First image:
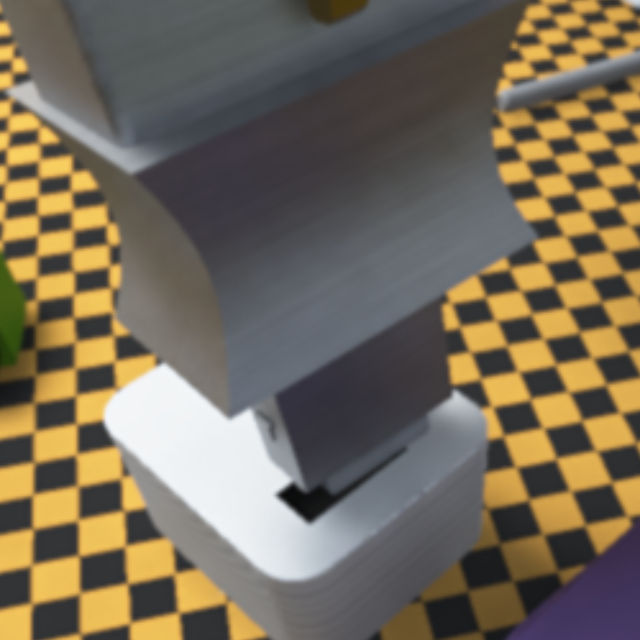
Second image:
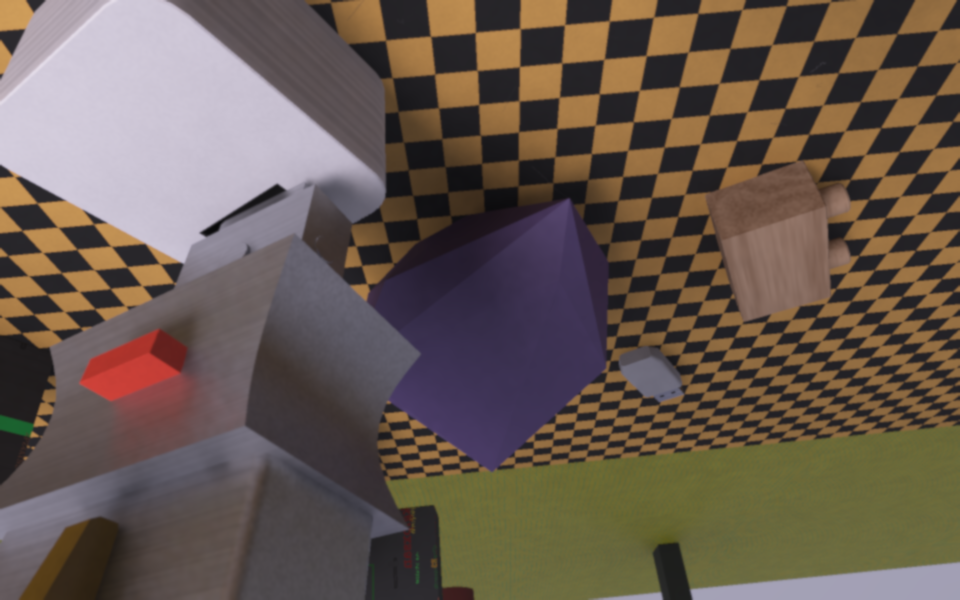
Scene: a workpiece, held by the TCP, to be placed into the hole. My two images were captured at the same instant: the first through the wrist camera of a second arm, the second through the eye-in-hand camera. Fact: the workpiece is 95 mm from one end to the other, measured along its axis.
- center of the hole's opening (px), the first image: (342, 471)
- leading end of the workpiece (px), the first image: (368, 452)
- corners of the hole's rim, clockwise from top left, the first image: (276, 494), (372, 423), (405, 448), (309, 522)
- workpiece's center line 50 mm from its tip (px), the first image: (306, 190)
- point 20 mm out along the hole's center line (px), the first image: (330, 392)
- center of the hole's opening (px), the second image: (254, 220)
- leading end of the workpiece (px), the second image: (276, 214)
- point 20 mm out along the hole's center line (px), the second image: (244, 296)
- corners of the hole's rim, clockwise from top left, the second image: (201, 233), (277, 185), (309, 208), (234, 252)
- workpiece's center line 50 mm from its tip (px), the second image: (217, 416)
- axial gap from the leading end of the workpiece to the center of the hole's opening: 0.9 mm
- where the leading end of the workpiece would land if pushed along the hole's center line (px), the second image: (277, 211)
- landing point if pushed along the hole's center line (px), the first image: (369, 455)

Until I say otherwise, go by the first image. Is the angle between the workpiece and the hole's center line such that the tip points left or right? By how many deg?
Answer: right, 5 degrees

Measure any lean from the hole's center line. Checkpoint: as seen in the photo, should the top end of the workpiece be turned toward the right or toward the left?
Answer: right

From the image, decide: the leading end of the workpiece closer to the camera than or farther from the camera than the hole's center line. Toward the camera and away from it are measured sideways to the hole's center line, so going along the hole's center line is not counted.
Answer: farther

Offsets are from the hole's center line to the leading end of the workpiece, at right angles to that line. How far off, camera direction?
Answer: 2.9 mm too far from the camera.

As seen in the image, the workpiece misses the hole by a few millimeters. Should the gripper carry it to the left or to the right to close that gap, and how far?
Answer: To the left, 5.2 mm

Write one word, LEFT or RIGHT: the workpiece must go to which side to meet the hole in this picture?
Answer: LEFT

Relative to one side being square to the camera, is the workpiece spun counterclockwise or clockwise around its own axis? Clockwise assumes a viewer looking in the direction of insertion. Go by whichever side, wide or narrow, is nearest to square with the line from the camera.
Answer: counterclockwise

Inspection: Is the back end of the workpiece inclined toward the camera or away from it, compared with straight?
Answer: The back end is inclined 7° away from the camera.

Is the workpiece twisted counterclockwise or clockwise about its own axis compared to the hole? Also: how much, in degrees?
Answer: clockwise, 5 degrees

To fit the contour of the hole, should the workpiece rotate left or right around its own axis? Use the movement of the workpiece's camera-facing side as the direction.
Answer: right

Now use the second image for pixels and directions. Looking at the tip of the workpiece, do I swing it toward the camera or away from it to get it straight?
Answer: Toward

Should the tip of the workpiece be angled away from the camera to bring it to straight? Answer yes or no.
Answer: no
